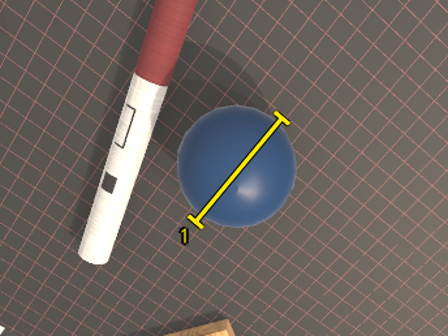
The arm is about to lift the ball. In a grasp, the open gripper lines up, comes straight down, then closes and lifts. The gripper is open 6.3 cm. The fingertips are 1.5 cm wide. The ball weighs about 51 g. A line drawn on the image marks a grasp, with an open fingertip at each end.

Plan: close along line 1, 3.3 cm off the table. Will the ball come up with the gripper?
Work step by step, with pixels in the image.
Open fingertips: (195, 221) and (281, 118)
Way in: clear.
The fingers overlap it by 2.2 cm from their tips.
Width at the pads: 5.2 cm
Once gripped, the pads press on it about 10° from head-on.
Weight: about 51 g
Center of mass: (236, 167), 0.1 cm horizontally from the middle of where it's gripped
The pads can hold that.
Answer: Yes.
